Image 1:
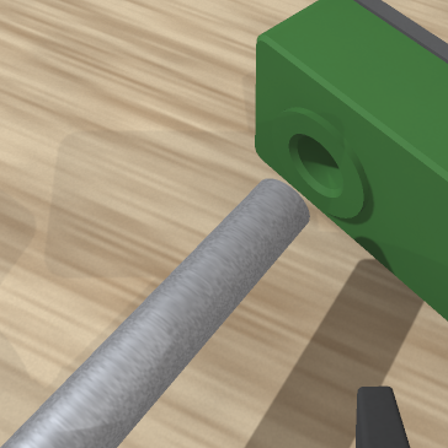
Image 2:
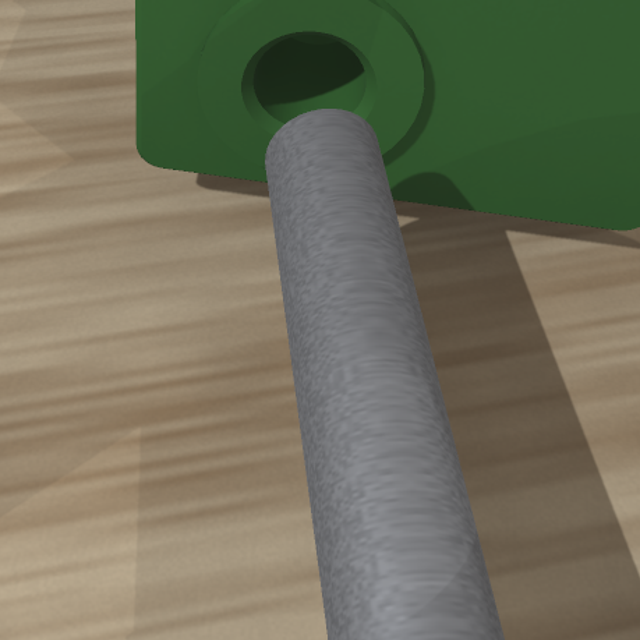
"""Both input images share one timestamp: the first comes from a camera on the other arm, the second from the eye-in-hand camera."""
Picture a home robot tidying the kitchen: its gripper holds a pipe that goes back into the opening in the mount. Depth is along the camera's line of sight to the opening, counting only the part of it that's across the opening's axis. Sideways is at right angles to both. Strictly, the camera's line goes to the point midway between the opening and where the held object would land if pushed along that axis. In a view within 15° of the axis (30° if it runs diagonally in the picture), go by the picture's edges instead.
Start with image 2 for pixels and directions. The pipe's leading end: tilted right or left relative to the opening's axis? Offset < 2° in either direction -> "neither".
left

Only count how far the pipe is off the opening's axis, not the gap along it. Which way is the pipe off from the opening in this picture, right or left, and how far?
Right, 3 mm

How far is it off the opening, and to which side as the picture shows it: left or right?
3 mm to the right

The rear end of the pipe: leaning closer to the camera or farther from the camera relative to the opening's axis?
closer
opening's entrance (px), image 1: (315, 166)
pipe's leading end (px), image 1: (283, 203)
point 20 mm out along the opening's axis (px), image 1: (261, 208)
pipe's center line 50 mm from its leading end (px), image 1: (146, 353)
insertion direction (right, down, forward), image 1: [0.70, -0.54, 0.46]
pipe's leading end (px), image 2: (321, 156)
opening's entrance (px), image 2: (308, 90)
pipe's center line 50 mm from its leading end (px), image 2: (376, 444)
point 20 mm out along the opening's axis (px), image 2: (297, 180)
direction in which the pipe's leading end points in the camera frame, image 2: [-0.03, -0.79, 0.61]
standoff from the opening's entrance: 15 mm
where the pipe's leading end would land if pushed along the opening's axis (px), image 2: (328, 90)
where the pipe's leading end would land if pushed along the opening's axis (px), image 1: (323, 171)
